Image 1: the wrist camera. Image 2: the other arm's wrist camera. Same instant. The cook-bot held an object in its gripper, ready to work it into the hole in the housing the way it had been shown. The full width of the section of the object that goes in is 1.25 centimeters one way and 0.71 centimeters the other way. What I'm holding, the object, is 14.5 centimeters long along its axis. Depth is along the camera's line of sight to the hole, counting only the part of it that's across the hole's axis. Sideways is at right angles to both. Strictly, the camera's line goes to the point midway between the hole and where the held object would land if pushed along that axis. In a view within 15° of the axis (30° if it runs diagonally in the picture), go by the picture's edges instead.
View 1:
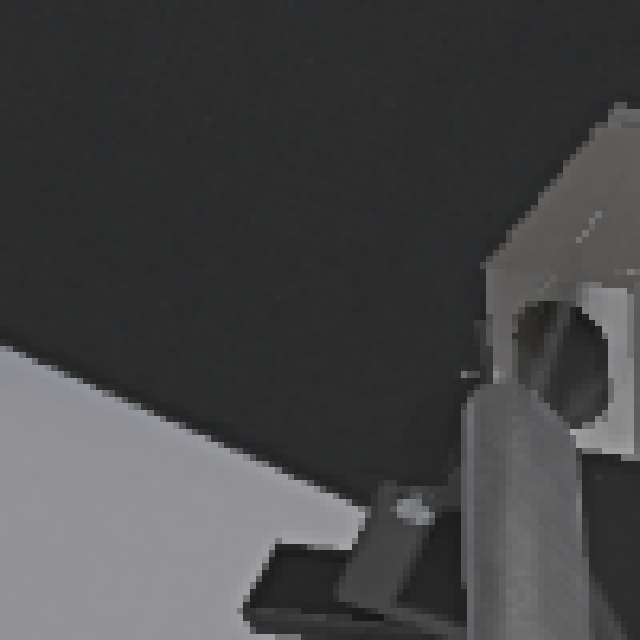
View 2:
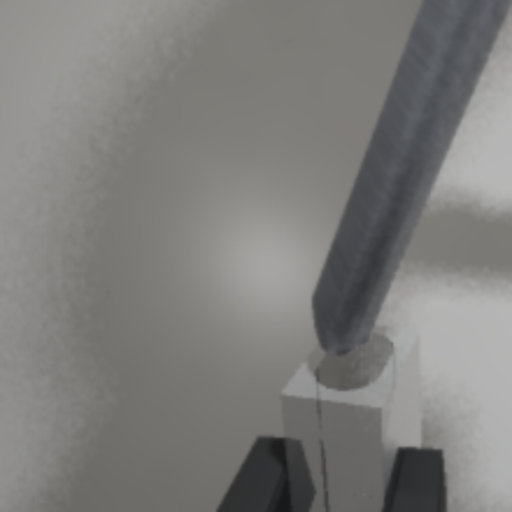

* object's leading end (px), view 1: (521, 408)
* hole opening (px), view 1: (562, 365)
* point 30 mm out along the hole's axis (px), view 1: (448, 534)
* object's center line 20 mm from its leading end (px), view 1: (526, 524)
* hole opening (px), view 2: (355, 359)
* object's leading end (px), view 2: (331, 337)
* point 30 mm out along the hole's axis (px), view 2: (347, 174)
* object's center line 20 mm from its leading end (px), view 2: (376, 226)
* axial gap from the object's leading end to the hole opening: 0.5 cm
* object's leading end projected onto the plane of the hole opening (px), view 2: (333, 366)
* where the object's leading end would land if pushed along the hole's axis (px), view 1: (539, 382)

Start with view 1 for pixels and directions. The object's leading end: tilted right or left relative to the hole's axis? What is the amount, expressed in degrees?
left, 18°

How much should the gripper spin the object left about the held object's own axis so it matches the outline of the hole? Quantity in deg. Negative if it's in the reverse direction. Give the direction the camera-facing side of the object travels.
-38

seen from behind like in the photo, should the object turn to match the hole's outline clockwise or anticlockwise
clockwise

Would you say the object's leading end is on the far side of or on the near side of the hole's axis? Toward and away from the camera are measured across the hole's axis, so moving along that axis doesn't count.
far side

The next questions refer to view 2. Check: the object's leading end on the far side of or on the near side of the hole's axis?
near side

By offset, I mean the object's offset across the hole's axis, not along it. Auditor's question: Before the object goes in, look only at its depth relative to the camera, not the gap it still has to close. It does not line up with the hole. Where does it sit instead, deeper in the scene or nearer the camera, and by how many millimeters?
Nearer the camera, 1 mm
